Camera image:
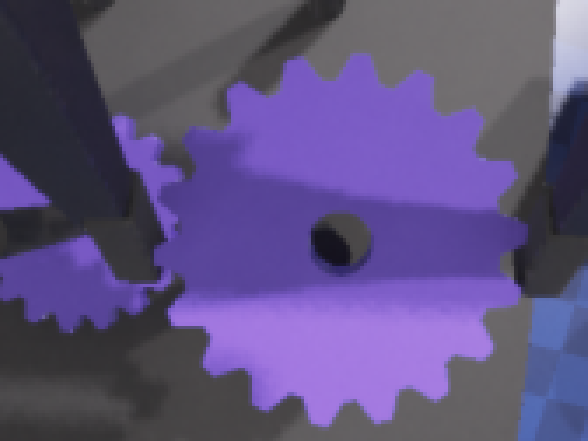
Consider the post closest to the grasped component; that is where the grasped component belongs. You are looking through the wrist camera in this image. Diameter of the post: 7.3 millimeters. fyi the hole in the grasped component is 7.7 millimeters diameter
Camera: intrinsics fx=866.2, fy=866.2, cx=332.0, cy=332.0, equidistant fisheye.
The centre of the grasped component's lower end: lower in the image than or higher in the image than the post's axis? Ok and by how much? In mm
3 mm higher
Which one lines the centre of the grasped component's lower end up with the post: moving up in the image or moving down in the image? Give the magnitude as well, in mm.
3 mm down
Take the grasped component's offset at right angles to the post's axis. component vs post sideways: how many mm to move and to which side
2 mm, left
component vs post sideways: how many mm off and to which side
2 mm, right
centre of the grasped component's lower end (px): x=340, y=236
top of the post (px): x=323, y=256
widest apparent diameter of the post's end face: 55 px
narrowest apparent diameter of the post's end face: 54 px
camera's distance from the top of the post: 11.5 cm
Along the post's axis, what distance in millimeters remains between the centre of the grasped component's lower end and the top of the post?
Can't tell exactly from nearly end-on: roughly 1 to 13 mm. A look from the side would settle it.
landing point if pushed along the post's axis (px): x=338, y=234
